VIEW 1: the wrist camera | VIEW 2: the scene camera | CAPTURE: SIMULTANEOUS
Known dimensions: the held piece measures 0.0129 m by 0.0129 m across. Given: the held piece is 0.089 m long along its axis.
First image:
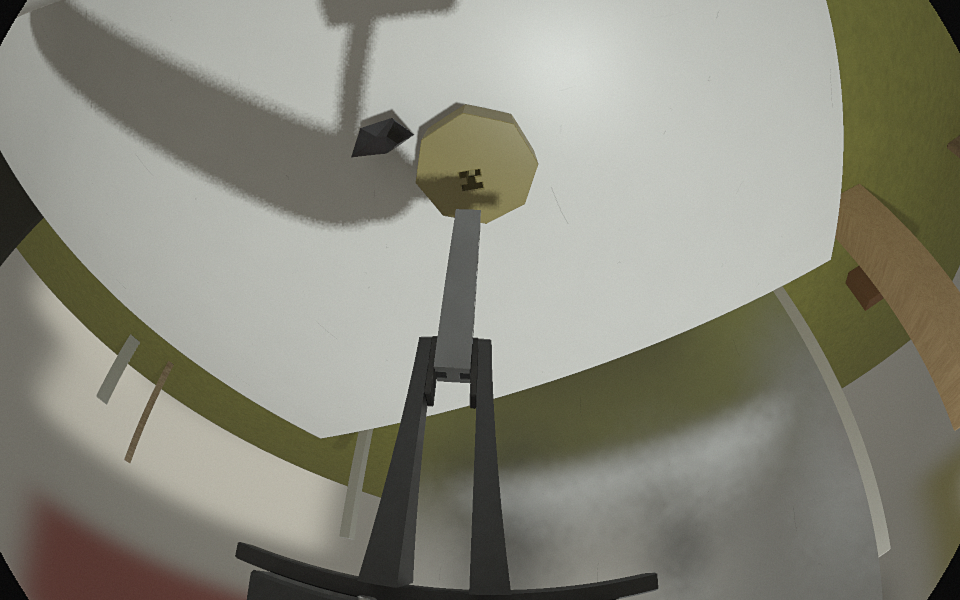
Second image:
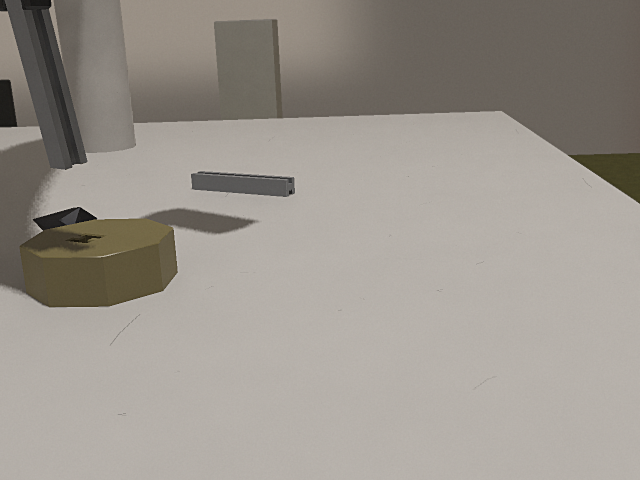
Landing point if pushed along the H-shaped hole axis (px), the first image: (471, 186)
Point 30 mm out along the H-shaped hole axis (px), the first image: (468, 203)
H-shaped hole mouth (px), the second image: (85, 238)
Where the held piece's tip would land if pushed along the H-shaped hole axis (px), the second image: (79, 240)
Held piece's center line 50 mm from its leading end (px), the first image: (460, 292)

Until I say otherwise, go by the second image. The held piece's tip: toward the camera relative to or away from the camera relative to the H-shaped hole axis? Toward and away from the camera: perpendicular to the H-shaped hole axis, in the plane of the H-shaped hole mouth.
Toward

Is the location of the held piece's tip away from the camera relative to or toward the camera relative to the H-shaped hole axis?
Toward

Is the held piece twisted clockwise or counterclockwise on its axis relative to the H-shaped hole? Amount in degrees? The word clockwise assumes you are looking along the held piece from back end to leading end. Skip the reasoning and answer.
Clockwise, 11°

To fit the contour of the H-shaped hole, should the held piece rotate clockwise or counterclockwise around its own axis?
Counterclockwise
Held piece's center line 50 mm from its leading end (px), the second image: (42, 63)
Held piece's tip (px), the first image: (468, 218)
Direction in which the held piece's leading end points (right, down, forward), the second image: [0.13, 0.92, 0.36]
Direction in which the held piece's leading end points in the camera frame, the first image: [0.05, -0.79, 0.61]
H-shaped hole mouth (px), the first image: (470, 180)
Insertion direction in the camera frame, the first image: [0.03, -0.71, 0.71]
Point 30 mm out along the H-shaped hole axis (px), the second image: (78, 180)
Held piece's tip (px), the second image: (69, 165)

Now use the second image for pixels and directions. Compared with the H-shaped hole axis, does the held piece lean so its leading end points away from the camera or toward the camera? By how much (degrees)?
Away, 3°

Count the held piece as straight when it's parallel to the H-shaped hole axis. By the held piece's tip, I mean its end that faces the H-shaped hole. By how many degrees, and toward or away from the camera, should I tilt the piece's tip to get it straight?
3 degrees, toward the camera.
